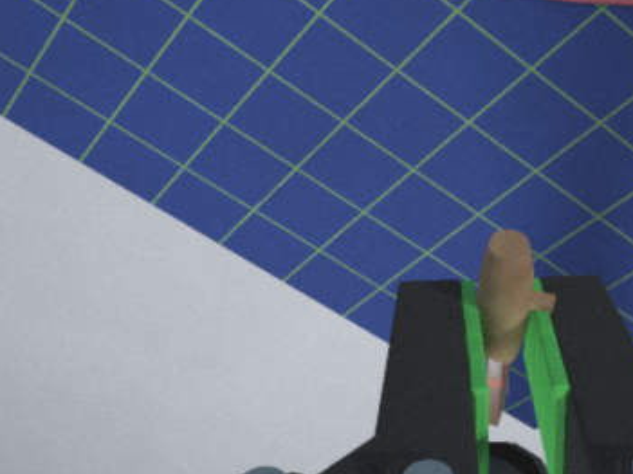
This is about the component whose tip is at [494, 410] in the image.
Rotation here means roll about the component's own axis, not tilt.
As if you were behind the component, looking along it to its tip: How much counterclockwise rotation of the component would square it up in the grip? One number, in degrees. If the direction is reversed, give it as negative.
19
